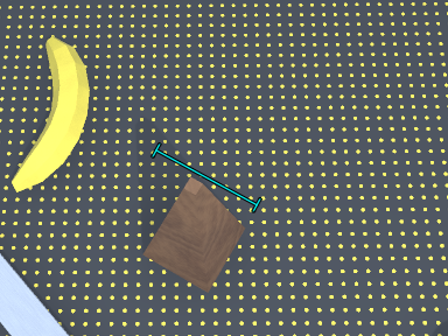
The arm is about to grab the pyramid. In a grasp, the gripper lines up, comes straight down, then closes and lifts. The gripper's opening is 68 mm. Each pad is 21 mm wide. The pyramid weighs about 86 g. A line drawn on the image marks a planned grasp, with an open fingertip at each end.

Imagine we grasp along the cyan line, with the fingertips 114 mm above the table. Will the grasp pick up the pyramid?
Yes
